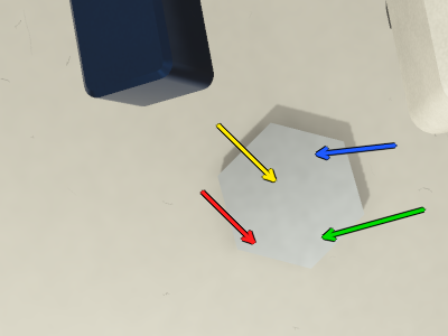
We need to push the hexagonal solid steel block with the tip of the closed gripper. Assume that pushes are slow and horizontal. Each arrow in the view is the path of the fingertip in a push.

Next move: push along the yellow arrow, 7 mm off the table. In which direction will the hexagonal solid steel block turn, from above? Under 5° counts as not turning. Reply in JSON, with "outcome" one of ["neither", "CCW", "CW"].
{"outcome": "neither"}
